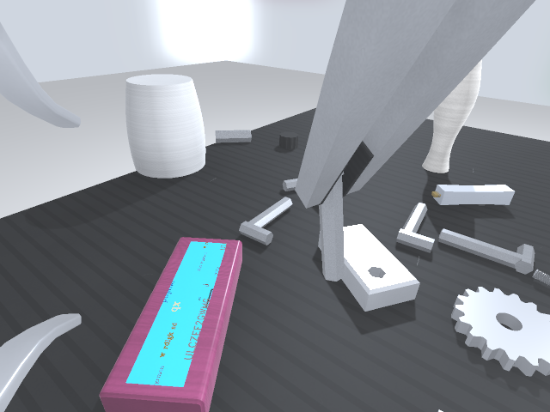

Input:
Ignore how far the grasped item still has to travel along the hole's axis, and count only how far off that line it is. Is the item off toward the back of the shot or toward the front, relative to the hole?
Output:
Toward the front
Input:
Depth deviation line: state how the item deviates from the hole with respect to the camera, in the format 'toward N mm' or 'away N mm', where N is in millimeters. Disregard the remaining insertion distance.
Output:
toward 39.5 mm
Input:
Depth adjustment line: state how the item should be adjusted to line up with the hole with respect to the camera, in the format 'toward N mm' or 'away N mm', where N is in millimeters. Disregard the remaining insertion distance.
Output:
away 39.5 mm
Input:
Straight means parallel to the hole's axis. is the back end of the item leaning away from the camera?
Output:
yes
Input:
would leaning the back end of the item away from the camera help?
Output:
no
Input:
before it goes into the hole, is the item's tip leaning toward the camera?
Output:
yes
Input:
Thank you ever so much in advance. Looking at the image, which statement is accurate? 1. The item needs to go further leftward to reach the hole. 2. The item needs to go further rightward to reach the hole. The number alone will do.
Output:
2
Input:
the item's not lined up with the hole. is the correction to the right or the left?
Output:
to the right
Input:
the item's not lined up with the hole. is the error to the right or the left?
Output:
to the left
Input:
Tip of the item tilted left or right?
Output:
Right
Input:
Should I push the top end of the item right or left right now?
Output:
Right
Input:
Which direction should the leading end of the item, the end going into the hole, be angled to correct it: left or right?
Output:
left
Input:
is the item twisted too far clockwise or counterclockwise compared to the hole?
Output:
clockwise
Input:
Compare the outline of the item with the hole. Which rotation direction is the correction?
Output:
Counterclockwise
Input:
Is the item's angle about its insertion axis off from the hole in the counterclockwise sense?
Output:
No.
